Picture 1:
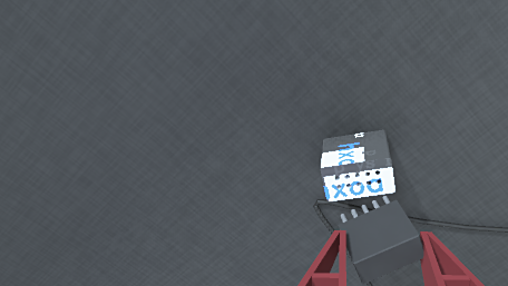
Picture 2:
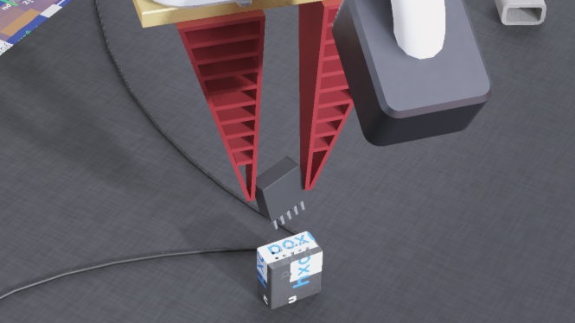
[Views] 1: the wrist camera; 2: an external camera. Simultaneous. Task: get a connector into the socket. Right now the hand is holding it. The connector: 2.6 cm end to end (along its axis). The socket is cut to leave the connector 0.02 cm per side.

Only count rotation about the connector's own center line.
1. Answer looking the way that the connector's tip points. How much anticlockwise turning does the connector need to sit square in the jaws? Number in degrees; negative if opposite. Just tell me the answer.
-21
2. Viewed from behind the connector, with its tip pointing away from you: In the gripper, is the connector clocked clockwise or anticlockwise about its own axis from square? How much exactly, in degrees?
21° anticlockwise
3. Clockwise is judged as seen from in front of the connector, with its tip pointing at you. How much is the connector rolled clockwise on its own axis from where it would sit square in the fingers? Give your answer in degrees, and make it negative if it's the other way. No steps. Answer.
+21
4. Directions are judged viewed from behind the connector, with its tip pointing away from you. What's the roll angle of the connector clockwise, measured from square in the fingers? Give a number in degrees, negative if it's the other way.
-21
